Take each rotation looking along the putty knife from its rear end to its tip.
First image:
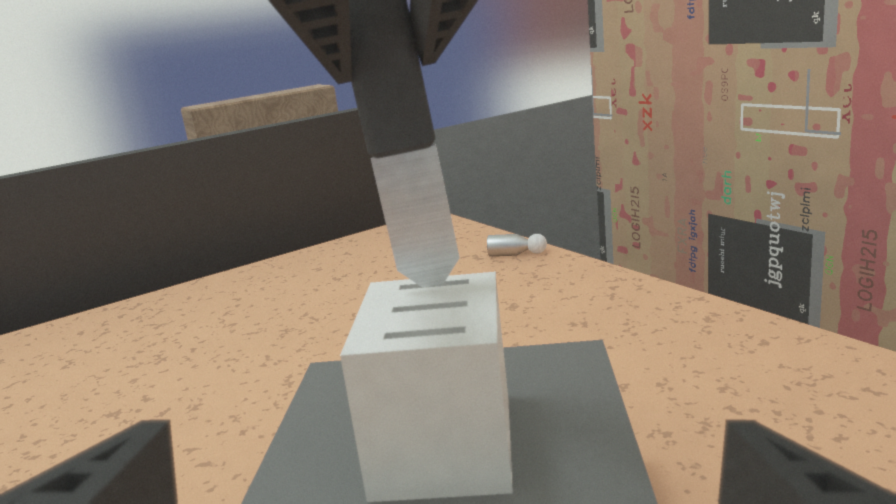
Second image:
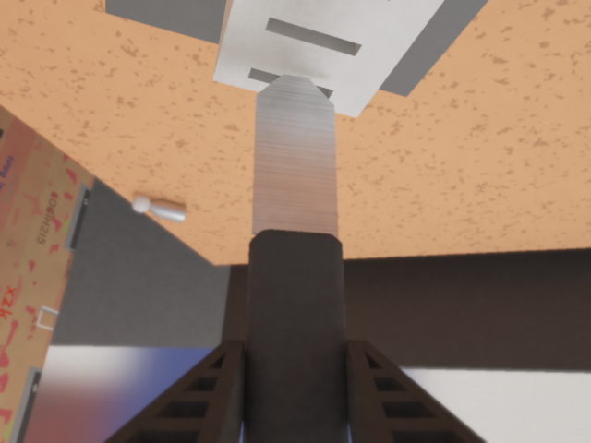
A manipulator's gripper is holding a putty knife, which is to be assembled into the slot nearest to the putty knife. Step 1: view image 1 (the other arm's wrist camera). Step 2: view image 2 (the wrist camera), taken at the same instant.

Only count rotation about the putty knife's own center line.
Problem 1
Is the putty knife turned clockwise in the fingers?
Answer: yes
